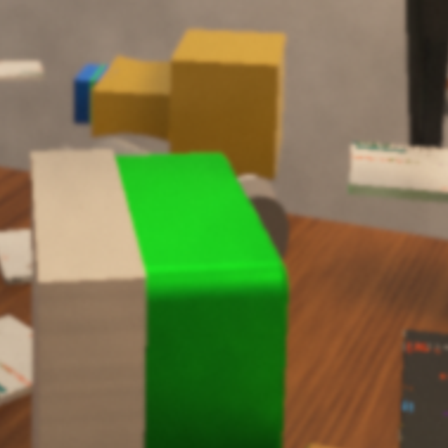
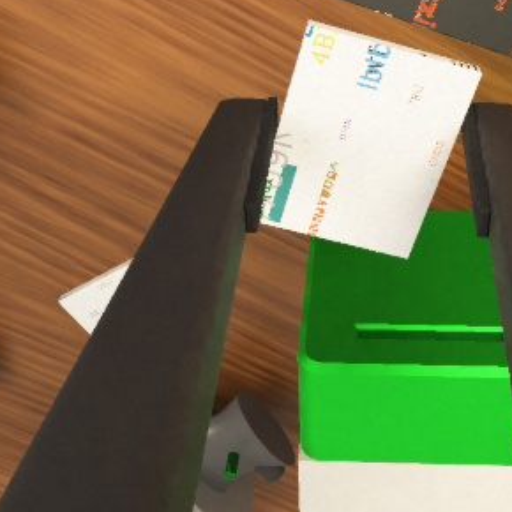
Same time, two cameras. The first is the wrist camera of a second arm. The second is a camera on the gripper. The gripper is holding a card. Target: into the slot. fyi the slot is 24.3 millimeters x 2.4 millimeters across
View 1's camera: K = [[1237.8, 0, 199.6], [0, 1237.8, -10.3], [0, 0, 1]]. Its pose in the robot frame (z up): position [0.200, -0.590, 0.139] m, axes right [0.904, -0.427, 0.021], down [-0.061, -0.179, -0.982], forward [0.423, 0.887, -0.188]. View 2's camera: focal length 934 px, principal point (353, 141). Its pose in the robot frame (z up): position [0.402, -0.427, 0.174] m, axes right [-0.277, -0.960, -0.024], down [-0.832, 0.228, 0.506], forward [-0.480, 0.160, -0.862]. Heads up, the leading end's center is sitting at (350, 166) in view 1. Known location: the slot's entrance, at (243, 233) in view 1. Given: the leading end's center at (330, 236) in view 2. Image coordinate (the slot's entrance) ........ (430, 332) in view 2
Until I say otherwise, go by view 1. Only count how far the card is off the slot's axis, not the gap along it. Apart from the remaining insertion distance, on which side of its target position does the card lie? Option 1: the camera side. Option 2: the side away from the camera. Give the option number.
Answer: 2
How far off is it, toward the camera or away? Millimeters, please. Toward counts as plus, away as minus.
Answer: -13 mm
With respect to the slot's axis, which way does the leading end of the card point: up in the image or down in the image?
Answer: Up
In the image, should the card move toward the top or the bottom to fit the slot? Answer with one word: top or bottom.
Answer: bottom
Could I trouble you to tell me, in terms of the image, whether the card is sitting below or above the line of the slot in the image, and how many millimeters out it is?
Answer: Above, 11 mm
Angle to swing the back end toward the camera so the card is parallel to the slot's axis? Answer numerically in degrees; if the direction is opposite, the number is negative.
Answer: -15
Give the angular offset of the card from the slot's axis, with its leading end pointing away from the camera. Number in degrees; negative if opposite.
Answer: +15
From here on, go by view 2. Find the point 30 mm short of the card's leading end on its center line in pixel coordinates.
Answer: (391, 59)
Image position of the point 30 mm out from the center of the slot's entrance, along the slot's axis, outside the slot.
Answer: (440, 181)
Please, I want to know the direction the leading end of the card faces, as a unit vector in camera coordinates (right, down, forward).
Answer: [-0.28, 0.83, 0.47]
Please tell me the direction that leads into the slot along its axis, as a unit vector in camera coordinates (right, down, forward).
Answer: [-0.01, 0.86, 0.51]
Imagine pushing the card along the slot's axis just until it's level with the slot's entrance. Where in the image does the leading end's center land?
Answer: (330, 355)
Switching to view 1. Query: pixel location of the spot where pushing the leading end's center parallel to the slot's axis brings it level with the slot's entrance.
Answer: (228, 170)
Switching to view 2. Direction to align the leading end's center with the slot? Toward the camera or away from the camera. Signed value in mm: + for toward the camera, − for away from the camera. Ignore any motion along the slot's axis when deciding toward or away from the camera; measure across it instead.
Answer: -6
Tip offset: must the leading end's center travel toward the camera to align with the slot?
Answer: No
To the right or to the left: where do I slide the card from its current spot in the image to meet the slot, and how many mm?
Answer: To the right, 16 mm
